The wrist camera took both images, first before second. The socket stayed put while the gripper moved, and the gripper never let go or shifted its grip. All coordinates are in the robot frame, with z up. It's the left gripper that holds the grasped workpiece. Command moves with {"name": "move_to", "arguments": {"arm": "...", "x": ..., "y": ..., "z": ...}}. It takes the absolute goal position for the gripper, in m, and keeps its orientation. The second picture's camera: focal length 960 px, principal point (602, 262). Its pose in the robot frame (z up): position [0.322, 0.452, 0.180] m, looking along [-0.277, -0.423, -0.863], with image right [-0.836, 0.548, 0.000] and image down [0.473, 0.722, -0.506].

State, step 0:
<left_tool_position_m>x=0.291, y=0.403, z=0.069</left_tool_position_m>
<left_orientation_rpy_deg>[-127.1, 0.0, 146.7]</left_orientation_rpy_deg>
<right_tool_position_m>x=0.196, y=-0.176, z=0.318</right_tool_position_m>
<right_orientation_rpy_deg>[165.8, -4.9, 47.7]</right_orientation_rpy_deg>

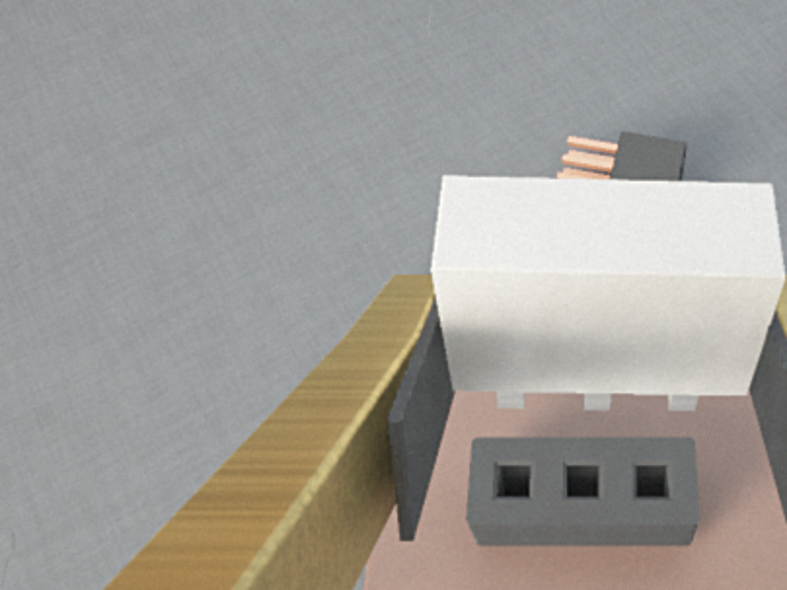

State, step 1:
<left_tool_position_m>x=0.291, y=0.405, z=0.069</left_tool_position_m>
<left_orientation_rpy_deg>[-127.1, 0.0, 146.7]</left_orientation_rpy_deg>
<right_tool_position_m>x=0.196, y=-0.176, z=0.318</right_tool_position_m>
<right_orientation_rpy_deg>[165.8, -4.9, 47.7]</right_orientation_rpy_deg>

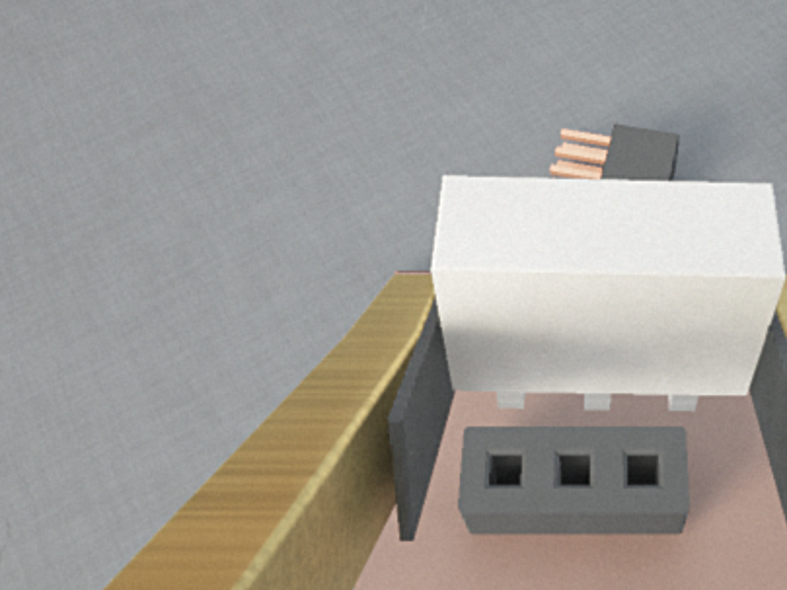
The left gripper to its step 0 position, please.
{"name": "move_to", "arguments": {"arm": "left", "x": 0.291, "y": 0.403, "z": 0.069}}
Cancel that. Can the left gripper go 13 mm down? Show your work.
Now at x=0.291, y=0.405, z=0.069
Move by x=0.000, y=0.000, z=-0.013
x: 0.291 + 0.000 = 0.291
y: 0.405 + 0.000 = 0.405
z: 0.069 - 0.013 = 0.056
So: {"name": "move_to", "arguments": {"arm": "left", "x": 0.291, "y": 0.405, "z": 0.056}}
